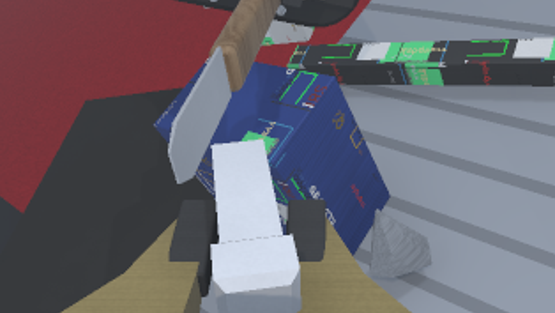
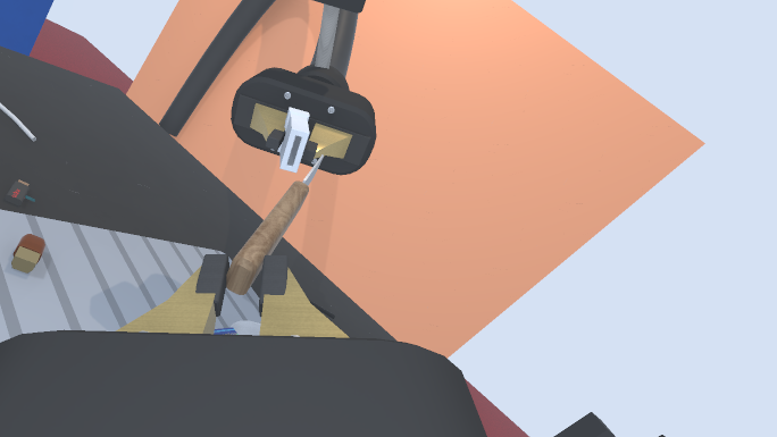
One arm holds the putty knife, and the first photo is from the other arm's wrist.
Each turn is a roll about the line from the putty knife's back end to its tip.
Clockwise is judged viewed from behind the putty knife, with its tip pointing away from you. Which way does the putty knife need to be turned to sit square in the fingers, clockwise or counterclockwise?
Counterclockwise

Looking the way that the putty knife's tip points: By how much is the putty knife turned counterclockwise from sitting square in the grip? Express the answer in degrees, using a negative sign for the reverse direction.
-22
